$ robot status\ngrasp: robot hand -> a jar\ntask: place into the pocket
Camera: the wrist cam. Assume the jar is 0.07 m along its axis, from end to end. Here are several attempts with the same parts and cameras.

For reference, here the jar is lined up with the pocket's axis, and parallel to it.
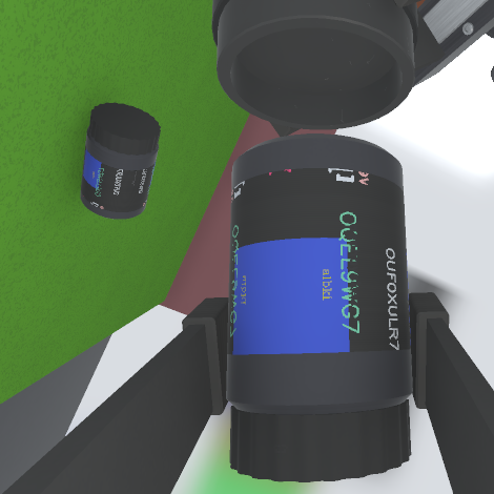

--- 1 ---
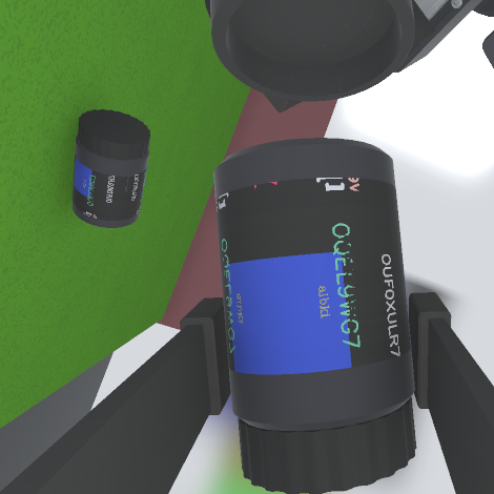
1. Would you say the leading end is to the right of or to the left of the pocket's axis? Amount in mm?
left, 5.3 mm
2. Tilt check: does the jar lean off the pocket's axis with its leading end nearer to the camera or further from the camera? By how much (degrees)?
nearer, 9 deg
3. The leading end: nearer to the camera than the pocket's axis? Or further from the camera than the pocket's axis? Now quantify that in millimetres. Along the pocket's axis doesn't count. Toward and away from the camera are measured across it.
nearer, 0.2 mm
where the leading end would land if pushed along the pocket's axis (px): [295, 47]

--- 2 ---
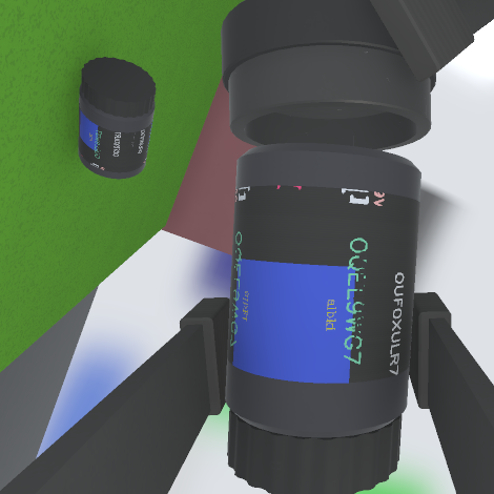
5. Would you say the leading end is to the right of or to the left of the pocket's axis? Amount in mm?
left, 0.4 mm
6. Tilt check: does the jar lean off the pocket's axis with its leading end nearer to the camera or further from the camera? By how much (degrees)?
nearer, 1 deg
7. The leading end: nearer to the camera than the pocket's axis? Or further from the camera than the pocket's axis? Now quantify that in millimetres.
nearer, 12.1 mm
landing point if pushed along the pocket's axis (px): [330, 120]

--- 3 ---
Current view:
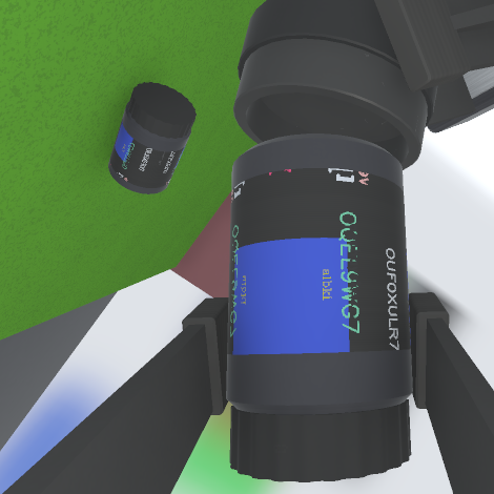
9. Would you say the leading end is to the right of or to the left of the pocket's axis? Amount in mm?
left, 0.6 mm
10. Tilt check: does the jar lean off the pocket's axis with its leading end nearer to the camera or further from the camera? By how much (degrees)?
further, 2 deg
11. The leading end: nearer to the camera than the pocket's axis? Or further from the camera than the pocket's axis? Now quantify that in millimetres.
nearer, 6.3 mm
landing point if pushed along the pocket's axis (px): [327, 128]

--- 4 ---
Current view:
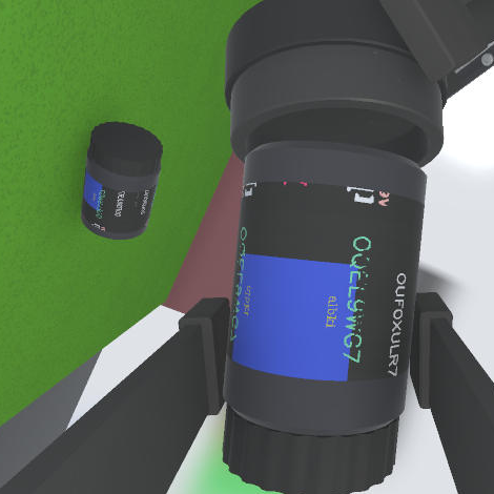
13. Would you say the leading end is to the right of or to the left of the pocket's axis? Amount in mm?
left, 0.2 mm
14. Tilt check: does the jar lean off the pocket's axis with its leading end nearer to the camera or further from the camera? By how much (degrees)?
nearer, 10 deg
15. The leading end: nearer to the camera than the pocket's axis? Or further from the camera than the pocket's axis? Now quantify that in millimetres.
nearer, 3.3 mm
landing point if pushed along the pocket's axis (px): [337, 146]

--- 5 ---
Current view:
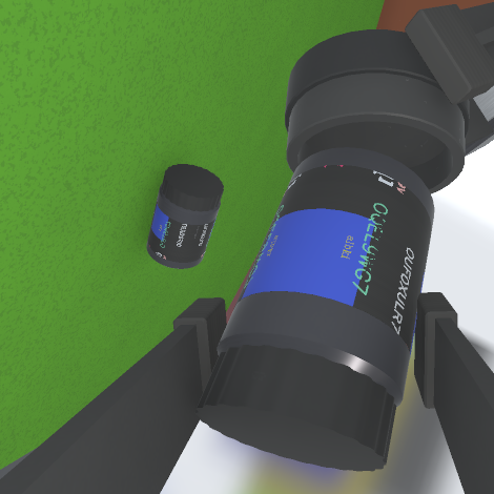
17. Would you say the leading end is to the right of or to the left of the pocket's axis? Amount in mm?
left, 3.3 mm
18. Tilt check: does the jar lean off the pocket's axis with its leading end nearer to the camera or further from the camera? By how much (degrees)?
further, 18 deg
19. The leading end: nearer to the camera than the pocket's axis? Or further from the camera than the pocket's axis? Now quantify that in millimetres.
further, 4.2 mm
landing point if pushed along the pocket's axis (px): [363, 173]
